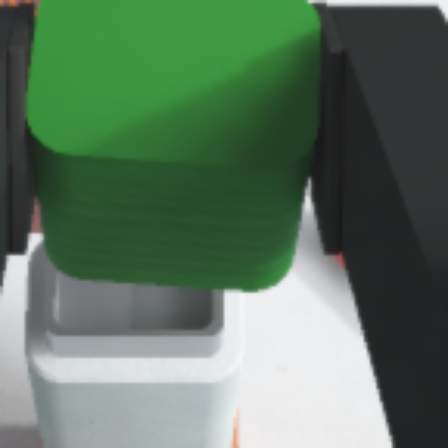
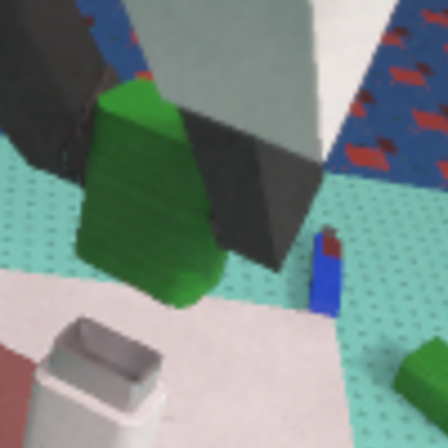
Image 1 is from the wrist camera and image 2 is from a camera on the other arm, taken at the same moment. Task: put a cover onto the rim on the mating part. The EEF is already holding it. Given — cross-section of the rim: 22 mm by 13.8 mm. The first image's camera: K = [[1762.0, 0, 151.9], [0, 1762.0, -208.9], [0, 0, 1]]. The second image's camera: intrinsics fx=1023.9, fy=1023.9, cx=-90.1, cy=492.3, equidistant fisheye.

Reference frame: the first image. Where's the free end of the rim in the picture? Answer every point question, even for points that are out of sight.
(134,280)

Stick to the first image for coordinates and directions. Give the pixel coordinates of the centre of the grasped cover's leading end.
(172,201)

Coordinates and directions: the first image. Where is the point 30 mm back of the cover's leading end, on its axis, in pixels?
(174,83)

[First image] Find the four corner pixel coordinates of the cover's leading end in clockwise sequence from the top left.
(57,112), (298,129), (293,296), (38,277)

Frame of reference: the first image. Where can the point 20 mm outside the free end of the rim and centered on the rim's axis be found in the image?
(132,219)

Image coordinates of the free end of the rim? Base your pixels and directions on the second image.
(108,349)

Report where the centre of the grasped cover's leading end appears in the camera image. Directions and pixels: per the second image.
(148,264)

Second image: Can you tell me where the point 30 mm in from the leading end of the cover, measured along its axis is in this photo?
(176,132)

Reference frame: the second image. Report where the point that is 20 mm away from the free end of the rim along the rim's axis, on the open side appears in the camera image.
(124,274)

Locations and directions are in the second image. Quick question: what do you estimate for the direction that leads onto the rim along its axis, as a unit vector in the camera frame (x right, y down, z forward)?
[-0.04, 0.67, 0.74]

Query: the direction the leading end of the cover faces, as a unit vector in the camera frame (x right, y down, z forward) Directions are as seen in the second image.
[-0.04, 0.67, 0.74]

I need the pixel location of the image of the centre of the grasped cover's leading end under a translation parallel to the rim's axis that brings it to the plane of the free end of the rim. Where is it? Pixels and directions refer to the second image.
(126,357)

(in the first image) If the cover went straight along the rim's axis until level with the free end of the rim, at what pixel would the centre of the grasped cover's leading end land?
(170,279)

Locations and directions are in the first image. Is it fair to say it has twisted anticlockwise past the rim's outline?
No

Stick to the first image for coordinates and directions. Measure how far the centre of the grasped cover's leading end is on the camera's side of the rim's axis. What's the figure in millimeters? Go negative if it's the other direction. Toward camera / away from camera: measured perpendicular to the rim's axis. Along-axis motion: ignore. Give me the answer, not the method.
-0.2

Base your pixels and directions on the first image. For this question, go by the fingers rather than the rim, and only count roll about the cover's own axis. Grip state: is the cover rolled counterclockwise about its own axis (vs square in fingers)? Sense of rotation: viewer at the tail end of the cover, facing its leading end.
no
